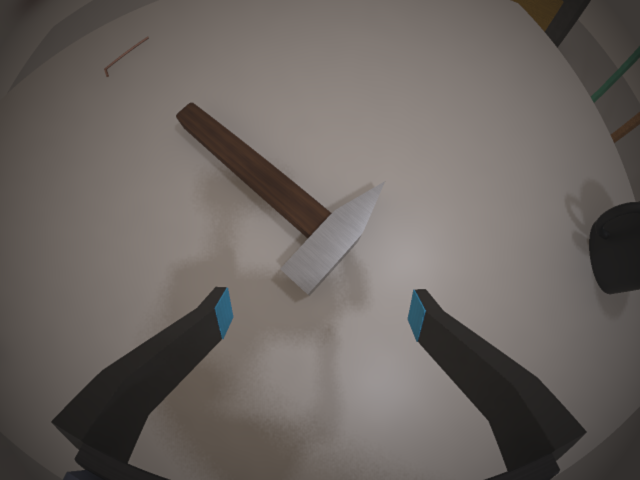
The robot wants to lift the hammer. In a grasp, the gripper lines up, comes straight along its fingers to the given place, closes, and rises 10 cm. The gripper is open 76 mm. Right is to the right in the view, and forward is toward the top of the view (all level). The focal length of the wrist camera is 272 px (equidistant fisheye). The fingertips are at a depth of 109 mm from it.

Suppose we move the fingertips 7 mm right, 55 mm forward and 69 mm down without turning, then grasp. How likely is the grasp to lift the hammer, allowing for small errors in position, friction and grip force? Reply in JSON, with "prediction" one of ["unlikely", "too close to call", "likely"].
{"prediction": "too close to call"}

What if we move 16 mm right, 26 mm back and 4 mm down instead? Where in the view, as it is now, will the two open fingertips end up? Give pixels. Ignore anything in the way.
(269, 363) and (441, 359)

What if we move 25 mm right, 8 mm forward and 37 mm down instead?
(296, 291) and (430, 290)
